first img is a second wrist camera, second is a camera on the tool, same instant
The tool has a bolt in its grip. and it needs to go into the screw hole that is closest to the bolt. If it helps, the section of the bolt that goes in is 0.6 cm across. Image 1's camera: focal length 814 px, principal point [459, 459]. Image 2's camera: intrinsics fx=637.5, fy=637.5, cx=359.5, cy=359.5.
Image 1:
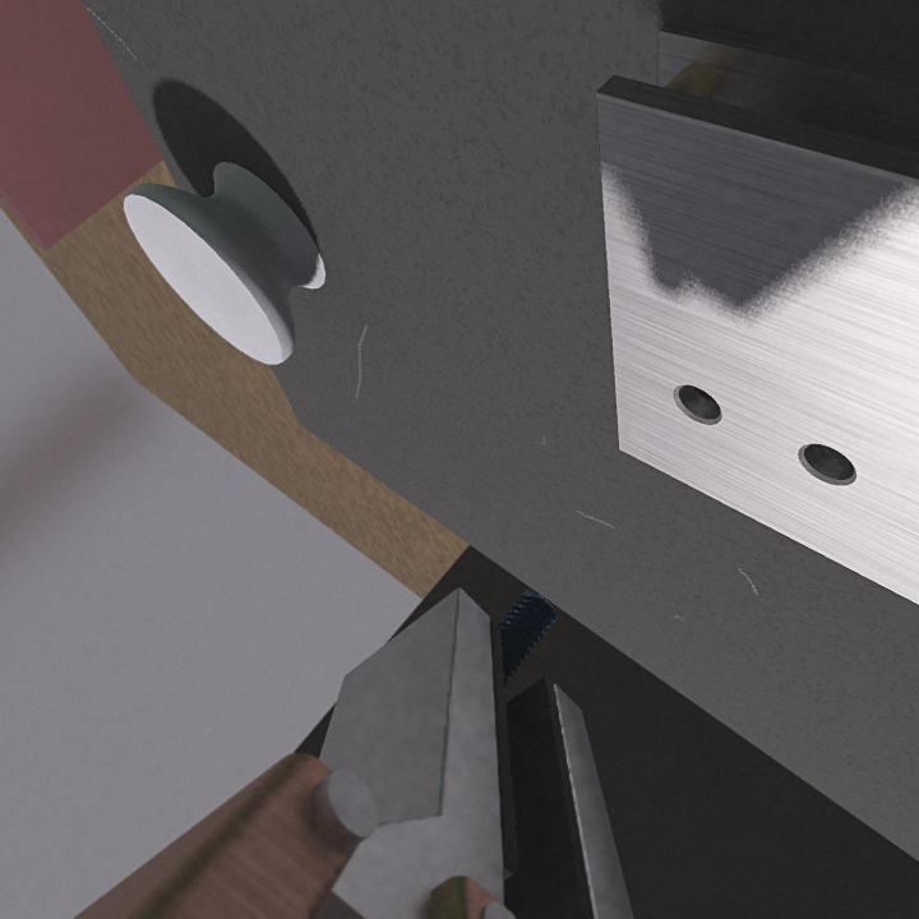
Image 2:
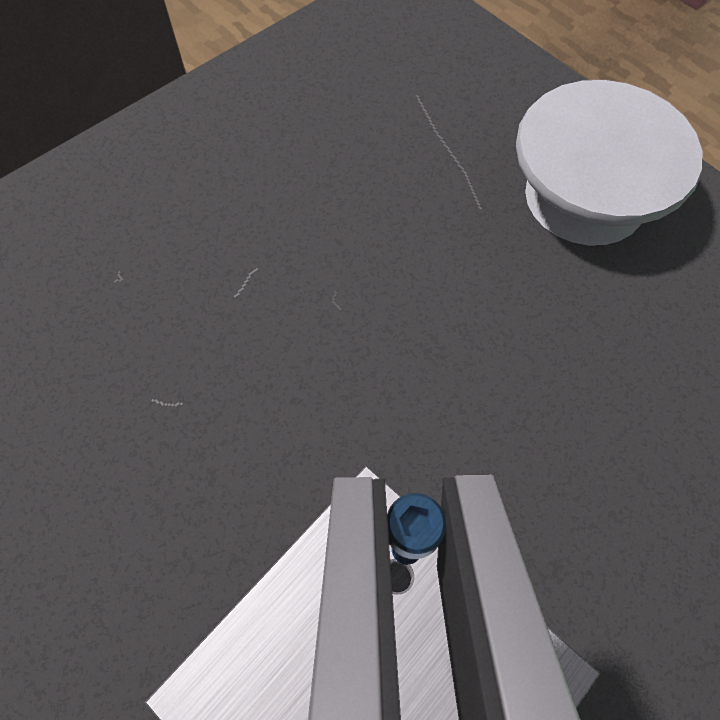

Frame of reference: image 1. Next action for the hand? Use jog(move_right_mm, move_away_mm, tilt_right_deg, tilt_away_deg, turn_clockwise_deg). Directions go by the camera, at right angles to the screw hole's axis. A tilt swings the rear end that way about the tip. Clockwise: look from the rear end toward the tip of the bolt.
jog(0.0, -0.2, 0, 0, 0)
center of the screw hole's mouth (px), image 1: [697, 405]
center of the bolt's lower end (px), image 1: [541, 603]
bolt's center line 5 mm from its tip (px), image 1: [520, 631]
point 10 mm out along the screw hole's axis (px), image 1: [661, 450]
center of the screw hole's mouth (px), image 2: [397, 576]
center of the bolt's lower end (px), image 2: [406, 549]
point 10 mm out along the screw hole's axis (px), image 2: [399, 571]
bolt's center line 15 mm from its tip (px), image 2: [411, 534]
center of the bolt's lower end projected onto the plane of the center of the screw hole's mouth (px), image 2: [396, 575]
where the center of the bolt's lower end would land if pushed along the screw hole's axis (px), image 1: [696, 405]
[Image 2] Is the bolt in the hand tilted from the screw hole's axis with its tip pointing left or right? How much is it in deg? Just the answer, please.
0 deg
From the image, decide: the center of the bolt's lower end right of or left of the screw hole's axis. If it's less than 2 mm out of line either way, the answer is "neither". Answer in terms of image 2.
neither
